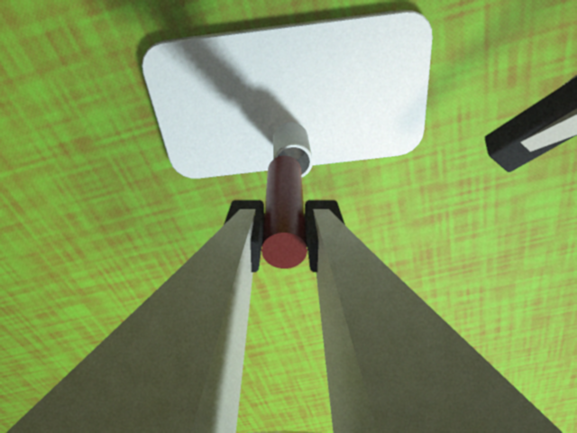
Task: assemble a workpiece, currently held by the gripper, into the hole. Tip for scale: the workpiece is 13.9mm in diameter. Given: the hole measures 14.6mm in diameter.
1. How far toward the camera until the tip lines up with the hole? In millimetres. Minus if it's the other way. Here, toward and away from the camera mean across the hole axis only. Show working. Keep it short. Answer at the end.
Tip at [284, 170], hole at [293, 162]
Gap along the axis ≈ 8.3 mm
Pushed straight in, it lands at [283, 161]
Its miss has a component of 1.7 px toward the camera
Scale that way ≈ 2.08 px/mm
Offset = 1.7 / 2.08 = 0.8 mm
=> -0.8
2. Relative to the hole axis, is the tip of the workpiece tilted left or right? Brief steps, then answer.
Tip at [284, 170]
50 mm back along its center line: [284, 243]
If it were straight, that would be at [289, 247]
The difference has a component of 4.4 px left
At about 3.2 px/mm, that's 4.4 / 3.2 = 1.4 mm
Its rear end leans asin(1.4 / 50) = 2° that way, so its tip points right
=> right
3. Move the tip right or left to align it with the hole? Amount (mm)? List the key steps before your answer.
Tip at [284, 170], hole at [293, 162]
Gap along the axis ≈ 8.3 mm
Pushed straight in, it lands at [283, 161]
Its miss has a component of 9.2 px left
Scale that way ≈ 2.32 px/mm
Offset = 9.2 / 2.32 = 4.0 mm
=> 4.0 mm right
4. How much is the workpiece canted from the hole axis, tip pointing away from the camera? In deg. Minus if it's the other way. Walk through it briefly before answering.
If it were straight, the workpiece would be seen about 29° from end-on
It's seen about 27° from end-on
Its rear end leans 29 - 27 = 2° toward the camera, so its tip points away from the camera
=> 2
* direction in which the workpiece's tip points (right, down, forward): [0.00, -0.55, 0.84]
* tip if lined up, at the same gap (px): [294, 171]
